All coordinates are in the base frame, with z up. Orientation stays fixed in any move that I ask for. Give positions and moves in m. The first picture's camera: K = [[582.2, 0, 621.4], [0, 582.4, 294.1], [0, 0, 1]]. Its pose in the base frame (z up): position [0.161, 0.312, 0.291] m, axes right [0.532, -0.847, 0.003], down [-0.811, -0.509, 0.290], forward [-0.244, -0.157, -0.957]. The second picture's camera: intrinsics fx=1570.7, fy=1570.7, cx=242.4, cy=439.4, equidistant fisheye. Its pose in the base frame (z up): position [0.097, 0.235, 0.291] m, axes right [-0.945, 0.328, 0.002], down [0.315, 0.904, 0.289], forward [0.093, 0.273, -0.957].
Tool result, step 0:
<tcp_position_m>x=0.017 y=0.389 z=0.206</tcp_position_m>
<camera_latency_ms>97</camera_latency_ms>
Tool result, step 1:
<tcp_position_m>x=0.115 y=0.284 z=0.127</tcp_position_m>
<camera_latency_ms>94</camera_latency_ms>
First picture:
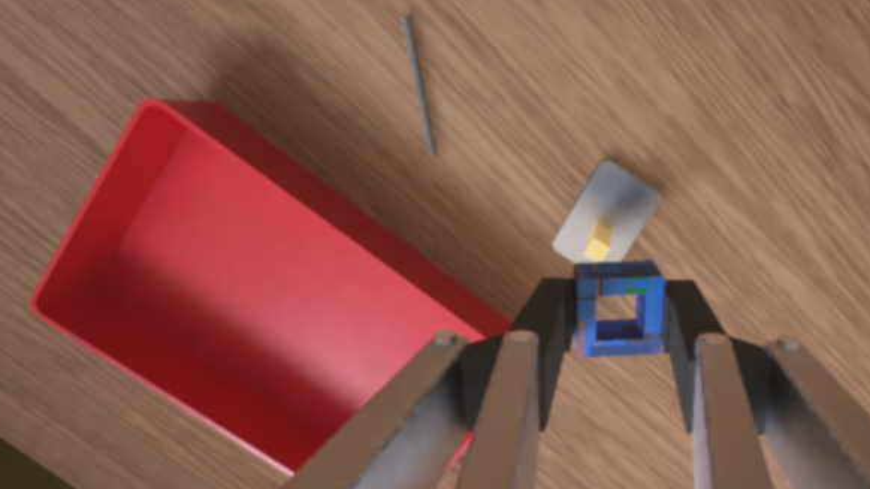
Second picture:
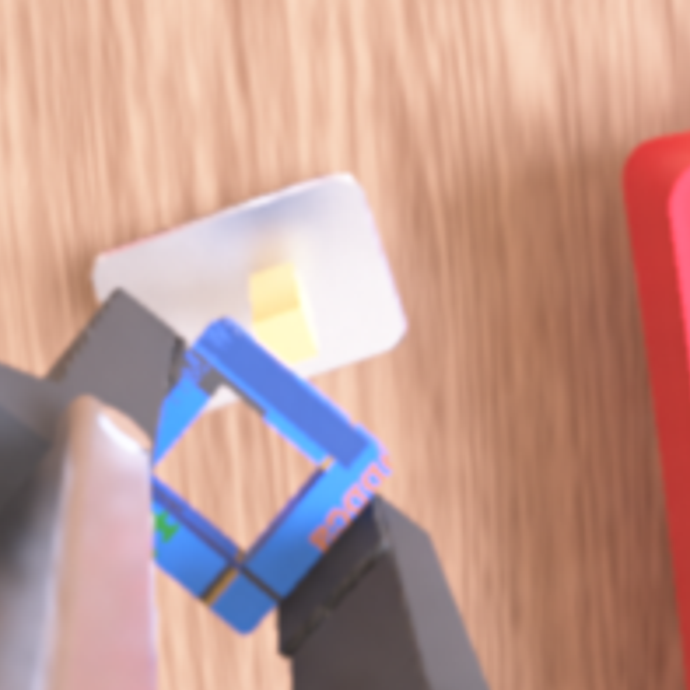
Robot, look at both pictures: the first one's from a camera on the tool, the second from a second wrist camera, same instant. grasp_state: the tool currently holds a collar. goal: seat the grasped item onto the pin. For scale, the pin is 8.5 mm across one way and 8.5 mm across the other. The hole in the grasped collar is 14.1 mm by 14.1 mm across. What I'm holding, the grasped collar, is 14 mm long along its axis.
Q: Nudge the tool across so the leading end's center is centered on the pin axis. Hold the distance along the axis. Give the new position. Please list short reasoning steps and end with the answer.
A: Now at x=0.115 y=0.284 z=0.127
Move by x=-0.006 y=0.006 z=0.000
x: 0.115 - 0.006 = 0.109
y: 0.284 + 0.006 = 0.290
z: 0.127 + 0.000 = 0.127
Answer: x=0.109 y=0.290 z=0.127
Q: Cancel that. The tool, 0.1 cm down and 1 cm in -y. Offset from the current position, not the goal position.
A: x=0.000 y=-0.010 z=-0.001
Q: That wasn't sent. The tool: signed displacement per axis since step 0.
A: x=0.098 y=-0.105 z=-0.079
